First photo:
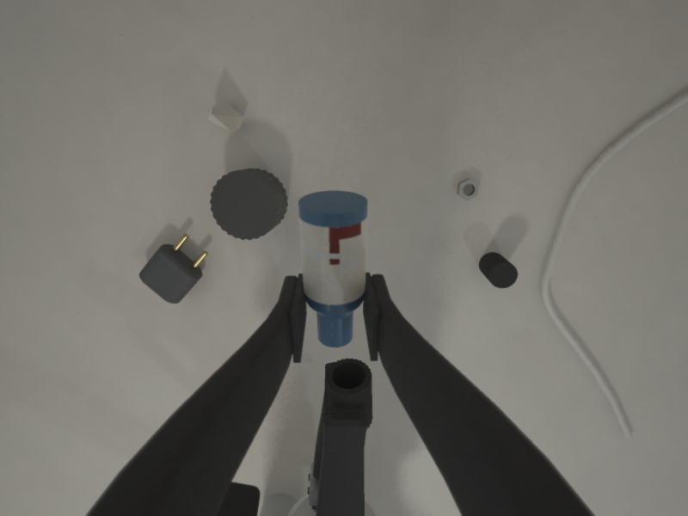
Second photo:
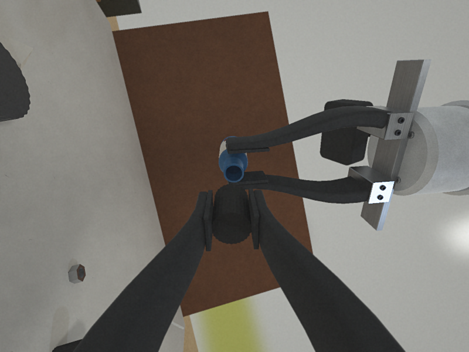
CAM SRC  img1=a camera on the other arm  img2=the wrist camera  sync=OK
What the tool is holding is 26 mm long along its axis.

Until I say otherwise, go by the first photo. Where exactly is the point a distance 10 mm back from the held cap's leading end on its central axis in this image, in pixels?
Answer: (349, 391)
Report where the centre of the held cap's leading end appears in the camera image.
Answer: (348, 375)
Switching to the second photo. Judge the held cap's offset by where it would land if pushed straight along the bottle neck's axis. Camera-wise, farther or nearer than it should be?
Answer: Farther
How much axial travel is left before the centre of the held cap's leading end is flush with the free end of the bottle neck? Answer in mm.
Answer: 22.7 mm
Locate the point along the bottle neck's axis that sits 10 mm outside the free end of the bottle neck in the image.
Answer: (234, 180)
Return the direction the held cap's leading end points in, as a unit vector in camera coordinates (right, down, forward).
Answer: [-0.01, -0.46, 0.89]
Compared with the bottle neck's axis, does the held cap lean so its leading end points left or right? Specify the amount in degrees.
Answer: 0.5 degrees right
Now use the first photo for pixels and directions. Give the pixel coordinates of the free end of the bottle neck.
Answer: (335, 335)
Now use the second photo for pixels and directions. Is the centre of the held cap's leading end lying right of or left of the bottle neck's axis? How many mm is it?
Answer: 1.9 mm left
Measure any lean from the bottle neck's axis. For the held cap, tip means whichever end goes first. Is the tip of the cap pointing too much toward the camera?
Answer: Yes
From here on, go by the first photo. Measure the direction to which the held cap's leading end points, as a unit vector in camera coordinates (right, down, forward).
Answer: [-0.05, -0.87, -0.49]
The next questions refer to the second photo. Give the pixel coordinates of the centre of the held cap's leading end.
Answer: (231, 198)
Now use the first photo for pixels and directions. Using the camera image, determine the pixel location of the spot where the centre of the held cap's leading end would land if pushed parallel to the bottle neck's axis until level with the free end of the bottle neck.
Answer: (349, 332)
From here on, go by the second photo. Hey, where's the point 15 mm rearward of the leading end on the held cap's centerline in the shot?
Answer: (231, 214)
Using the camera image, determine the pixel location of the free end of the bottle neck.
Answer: (233, 173)
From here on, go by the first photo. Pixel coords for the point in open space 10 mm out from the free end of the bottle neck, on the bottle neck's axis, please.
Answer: (335, 355)
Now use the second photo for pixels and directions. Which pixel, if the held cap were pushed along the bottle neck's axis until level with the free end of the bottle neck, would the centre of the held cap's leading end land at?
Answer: (231, 180)
